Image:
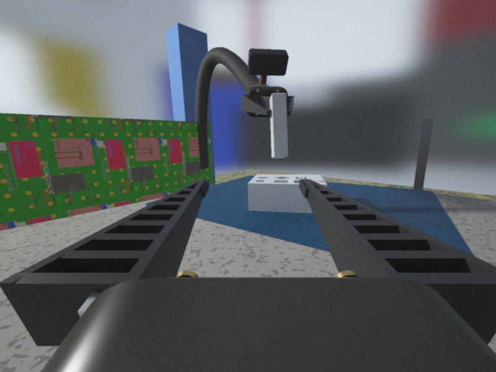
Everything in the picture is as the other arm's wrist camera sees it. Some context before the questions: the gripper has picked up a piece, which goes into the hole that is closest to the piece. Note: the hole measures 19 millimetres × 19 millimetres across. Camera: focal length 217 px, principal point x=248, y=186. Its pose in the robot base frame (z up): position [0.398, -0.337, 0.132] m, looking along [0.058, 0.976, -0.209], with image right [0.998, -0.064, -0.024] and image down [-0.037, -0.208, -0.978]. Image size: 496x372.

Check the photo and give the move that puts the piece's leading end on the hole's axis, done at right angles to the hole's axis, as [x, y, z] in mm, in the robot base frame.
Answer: [1.9, -0.5, 0.0]
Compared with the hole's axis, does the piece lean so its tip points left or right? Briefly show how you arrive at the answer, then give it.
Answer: Tip at x=279, y=157
50 mm back along its center line: x=278, y=120
If it were straight, that would be at x=279, y=118
The difference has a component of 1.6 px left
At about 0.76 px/mm, that's 1.6 / 0.76 = 2.1 mm
Its tail end leans asin(2.1 / 50) = 2° that way, so its tip points right
So: Right
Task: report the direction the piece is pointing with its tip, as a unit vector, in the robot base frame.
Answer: [0.00, -0.19, -0.98]
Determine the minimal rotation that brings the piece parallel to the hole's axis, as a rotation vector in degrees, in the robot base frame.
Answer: [11, 0, 0]
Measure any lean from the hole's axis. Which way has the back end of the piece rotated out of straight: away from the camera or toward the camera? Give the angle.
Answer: Away from the camera, 11°
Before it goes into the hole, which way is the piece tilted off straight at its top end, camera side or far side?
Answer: Far side
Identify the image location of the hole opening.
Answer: x=281, y=181
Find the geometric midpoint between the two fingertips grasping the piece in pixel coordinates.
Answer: x=278, y=113
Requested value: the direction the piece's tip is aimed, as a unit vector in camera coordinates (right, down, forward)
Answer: [0.04, 1.00, 0.02]
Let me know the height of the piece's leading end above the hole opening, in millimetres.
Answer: 32.7 mm
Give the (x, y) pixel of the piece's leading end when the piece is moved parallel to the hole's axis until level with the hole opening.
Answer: x=279, y=181
